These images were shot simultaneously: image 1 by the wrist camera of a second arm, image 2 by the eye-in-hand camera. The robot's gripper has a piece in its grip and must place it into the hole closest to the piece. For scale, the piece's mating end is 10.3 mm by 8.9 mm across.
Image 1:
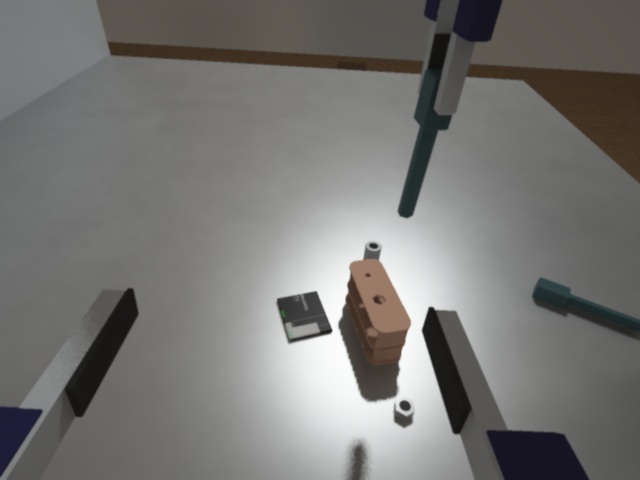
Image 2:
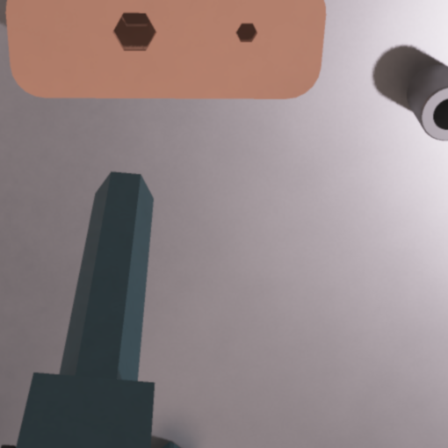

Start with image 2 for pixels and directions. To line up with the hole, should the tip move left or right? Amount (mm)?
Left, 0.6 mm

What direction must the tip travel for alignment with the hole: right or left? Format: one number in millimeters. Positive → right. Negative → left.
-0.6

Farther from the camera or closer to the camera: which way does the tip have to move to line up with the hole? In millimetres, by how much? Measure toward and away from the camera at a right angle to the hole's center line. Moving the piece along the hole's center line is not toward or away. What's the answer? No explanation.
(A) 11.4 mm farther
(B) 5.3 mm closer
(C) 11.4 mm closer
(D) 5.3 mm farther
B

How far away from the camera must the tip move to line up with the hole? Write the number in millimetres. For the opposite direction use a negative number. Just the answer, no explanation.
-5.3

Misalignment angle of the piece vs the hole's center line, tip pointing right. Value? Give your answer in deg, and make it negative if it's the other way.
+2

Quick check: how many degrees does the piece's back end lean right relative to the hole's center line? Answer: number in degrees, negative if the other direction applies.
-2

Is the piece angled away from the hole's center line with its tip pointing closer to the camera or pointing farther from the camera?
Closer

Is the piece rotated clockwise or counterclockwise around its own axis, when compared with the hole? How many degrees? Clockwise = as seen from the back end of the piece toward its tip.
Clockwise, 4°
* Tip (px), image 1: [404, 214]
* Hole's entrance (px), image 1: [379, 299]
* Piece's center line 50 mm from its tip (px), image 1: [424, 143]
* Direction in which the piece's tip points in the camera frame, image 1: [-0.08, 0.75, 0.66]
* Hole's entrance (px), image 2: [134, 32]
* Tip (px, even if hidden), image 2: [124, 194]
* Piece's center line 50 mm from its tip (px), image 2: [100, 366]
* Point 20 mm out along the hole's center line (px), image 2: [132, 58]
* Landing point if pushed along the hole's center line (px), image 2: [135, 53]
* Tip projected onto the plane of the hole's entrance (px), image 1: [385, 298]
